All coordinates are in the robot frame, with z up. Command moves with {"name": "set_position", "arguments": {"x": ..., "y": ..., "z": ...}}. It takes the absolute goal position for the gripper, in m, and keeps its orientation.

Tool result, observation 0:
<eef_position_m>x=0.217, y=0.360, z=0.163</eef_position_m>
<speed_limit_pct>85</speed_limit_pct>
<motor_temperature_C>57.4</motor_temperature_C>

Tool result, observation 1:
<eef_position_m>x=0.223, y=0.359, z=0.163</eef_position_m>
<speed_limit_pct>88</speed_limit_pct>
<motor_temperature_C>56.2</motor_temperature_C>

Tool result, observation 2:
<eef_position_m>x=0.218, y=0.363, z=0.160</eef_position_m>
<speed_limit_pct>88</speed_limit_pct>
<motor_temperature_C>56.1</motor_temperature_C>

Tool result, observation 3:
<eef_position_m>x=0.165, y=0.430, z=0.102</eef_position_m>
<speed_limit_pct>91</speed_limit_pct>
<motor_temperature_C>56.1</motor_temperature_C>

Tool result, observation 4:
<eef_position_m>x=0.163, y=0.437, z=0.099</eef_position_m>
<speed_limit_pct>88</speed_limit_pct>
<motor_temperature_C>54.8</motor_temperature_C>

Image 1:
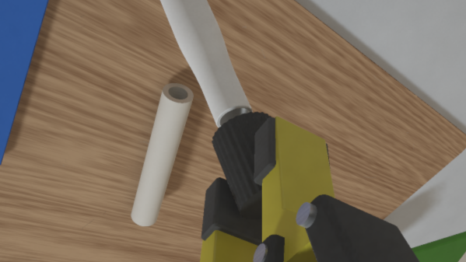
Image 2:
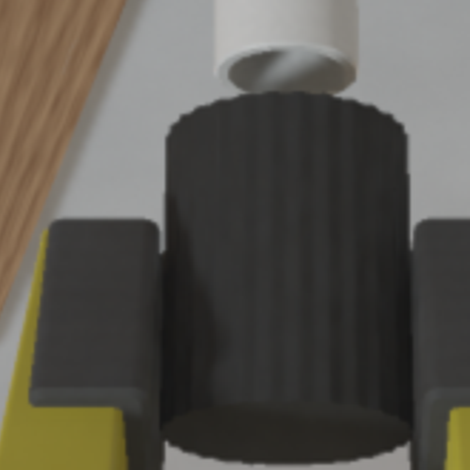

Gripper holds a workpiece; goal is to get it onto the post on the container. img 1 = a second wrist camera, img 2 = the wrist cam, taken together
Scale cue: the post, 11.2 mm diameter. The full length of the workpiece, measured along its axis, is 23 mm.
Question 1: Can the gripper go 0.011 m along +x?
{"name": "set_position", "arguments": {"x": 0.174, "y": 0.437, "z": 0.099}}
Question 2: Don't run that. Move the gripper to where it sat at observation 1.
{"name": "set_position", "arguments": {"x": 0.223, "y": 0.359, "z": 0.163}}
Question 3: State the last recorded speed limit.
88%
